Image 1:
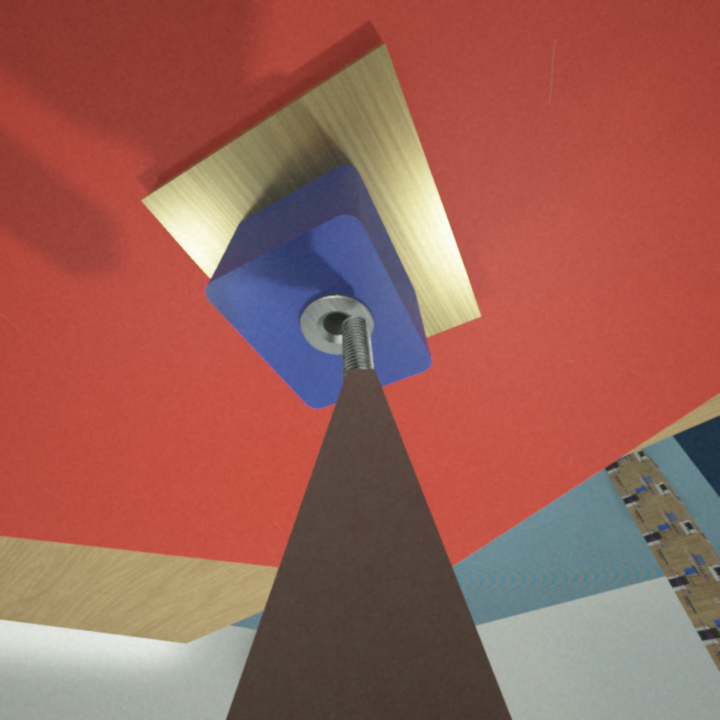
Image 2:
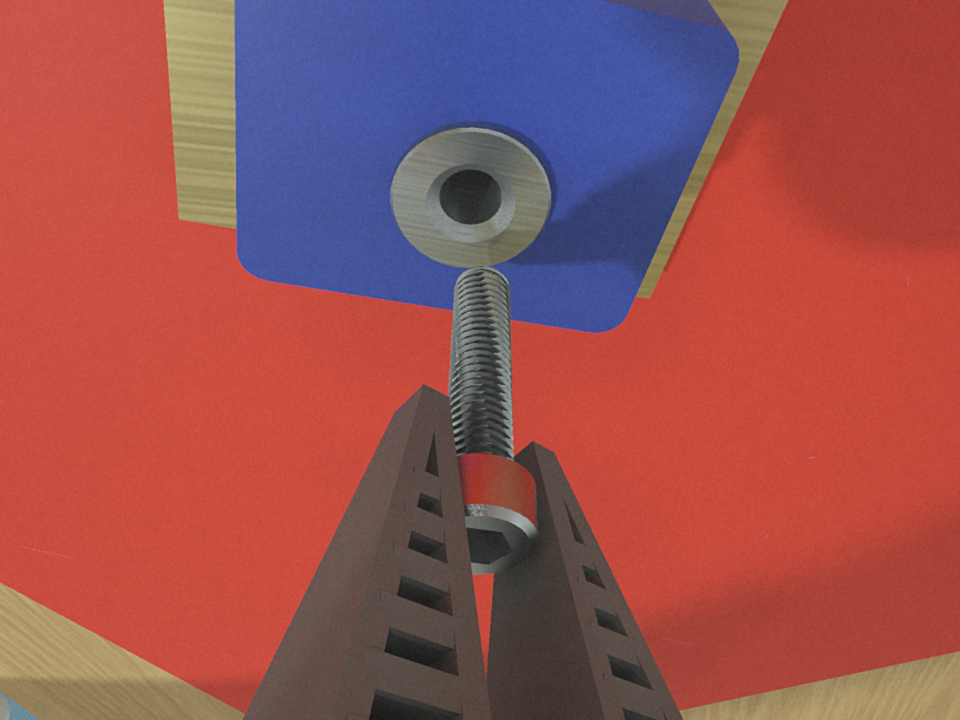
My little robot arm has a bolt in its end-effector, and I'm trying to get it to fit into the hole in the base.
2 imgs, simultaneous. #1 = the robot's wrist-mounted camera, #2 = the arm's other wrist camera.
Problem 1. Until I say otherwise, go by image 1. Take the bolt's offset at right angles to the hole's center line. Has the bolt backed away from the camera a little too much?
No
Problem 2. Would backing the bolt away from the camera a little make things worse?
No
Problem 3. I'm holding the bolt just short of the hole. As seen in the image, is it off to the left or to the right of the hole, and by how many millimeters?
To the right, 5 mm
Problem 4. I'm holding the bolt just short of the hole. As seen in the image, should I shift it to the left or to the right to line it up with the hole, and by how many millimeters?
To the left, 5 mm
